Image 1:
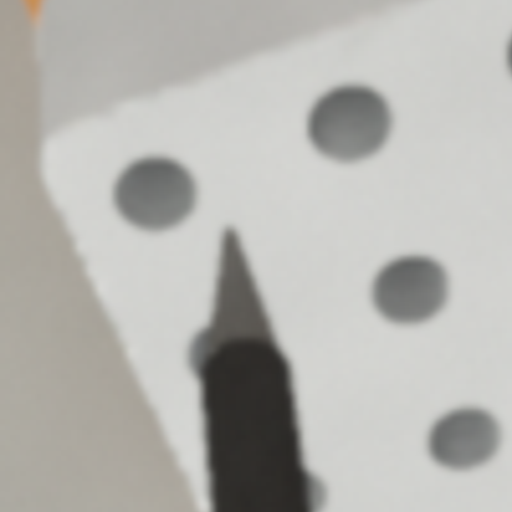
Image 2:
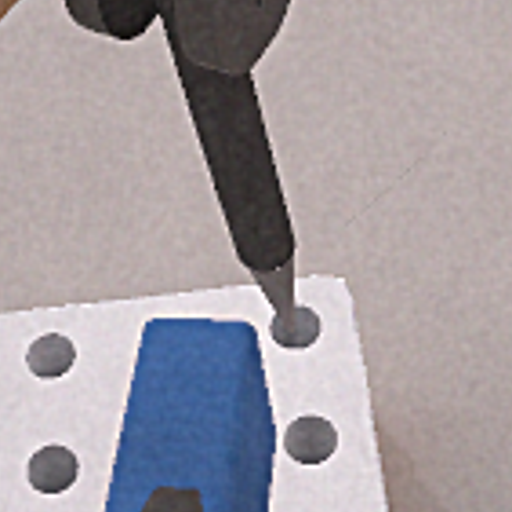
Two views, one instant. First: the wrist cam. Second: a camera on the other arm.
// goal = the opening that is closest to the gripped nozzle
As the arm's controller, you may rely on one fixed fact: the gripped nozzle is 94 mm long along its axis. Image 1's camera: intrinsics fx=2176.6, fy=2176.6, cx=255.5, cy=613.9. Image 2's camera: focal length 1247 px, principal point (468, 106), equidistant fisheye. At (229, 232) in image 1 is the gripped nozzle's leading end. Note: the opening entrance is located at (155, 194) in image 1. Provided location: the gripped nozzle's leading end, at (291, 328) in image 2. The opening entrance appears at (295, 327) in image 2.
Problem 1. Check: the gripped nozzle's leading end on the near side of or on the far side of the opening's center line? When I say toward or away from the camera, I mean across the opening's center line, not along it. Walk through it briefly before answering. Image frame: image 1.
Image 1: tip at (229, 232), opening at (155, 194)
Image 2: tip at (291, 328), opening at (295, 327)
Let g be the gap along the axis, d the offset away from image 1's camera, and s the offset to the right in image 1
s ≈ 7.0 mm
In image 1 it looks 4.3 mm out along the axis: 0.49 g + 0.87 d - 0.03 s = 4.3
In image 2 it looks -0.7 mm across the axis (right is positive): -0.96 d - 0.27 s = -0.7
Solving: g = 11.4 mm, d = -1.2 mm
Answer: Near side
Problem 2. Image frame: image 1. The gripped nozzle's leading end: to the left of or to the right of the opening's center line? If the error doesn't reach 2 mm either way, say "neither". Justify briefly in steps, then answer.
Tip at (229, 232), opening at (155, 194)
Gap along the axis ≈ 11.6 mm
Pushed straight in, it lands at (221, 175)
Its miss has a component of 68.1 px right
Scale that way ≈ 9.69 px/mm
Offset = 68.1 / 9.69 = 7.0 mm
Answer: Right
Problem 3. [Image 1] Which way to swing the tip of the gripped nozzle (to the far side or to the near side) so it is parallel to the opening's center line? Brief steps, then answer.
If it were straight, the gripped nozzle would be seen about 30° from end-on
It's seen about 35° from end-on
Its back end leans 35 - 30 = 5° to the far side, so its tip points to the near side
Answer: Far side
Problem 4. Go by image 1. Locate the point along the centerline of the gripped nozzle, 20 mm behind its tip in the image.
(243, 359)
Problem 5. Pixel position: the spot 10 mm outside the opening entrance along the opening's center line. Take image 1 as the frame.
(160, 244)
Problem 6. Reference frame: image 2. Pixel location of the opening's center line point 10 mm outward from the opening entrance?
(290, 295)
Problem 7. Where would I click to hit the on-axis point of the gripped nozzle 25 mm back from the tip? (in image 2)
(262, 236)
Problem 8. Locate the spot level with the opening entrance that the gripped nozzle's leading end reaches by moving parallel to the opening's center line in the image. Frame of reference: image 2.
(296, 364)
